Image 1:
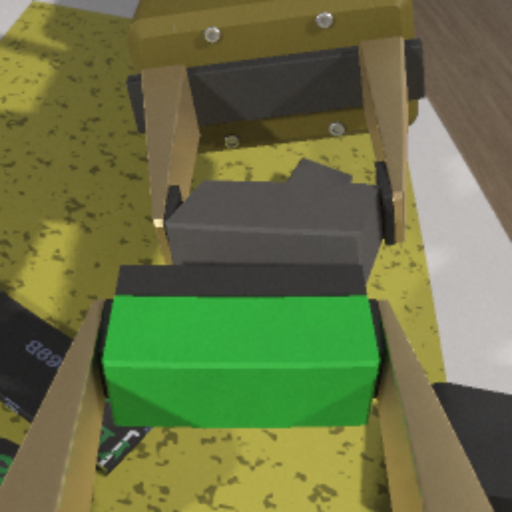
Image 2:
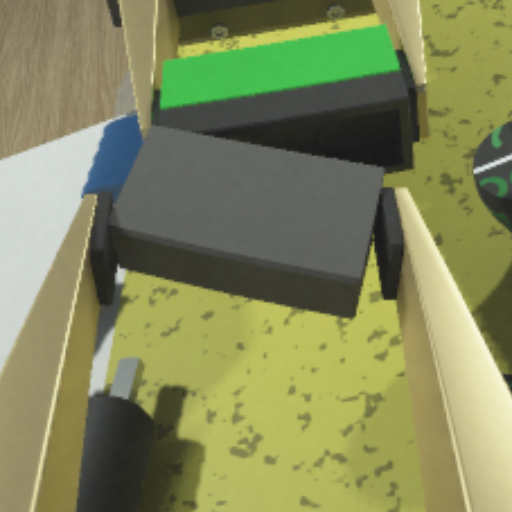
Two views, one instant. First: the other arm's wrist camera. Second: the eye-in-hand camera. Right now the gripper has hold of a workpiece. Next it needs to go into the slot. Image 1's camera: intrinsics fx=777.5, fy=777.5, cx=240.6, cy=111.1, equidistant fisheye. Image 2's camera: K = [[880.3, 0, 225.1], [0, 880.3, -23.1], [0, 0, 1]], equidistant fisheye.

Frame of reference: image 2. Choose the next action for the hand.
Swing the workpiece's tail end 19° to the right and 10° toward the viewer, pivoting on its leading end. Twist it 9° anticlockwise, as seen from its tail end. Shift the workpiece 5 mm to the right and 4 mm away from the viewer. Then guide it straight in.
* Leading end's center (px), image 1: (261,257)
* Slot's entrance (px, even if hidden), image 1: (241,298)
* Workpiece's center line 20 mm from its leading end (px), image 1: (287,215)
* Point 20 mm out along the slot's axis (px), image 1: (241,239)
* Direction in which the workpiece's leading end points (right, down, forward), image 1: [-0.33, 0.33, -0.88]
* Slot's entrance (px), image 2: (290,156)
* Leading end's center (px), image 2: (266,167)
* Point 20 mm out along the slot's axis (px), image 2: (298,227)
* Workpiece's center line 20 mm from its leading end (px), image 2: (237,254)
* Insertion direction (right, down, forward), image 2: [-0.02, -0.48, 0.88]
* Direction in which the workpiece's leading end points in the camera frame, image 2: [0.28, -0.63, 0.73]
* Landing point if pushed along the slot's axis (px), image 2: (264,141)
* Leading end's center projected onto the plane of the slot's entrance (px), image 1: (262,281)
